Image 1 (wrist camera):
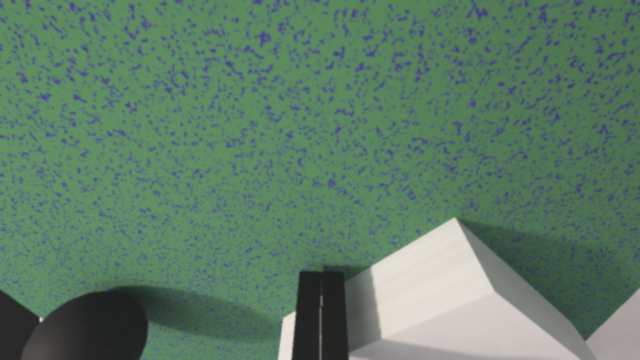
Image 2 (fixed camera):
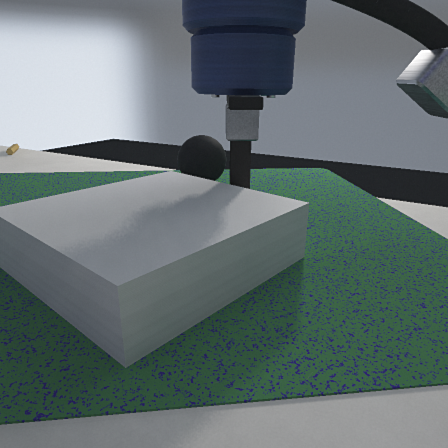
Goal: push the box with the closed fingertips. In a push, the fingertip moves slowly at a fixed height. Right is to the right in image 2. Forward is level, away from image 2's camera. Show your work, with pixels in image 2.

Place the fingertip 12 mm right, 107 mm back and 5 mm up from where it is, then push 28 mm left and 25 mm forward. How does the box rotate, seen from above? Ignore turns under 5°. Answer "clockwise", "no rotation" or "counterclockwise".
Center of mass: (156, 234)
Path: (280, 298) to (209, 268)
The line of the push goes through the center of mass.
That leaves almost no lever to turn it.
Answer: no rotation
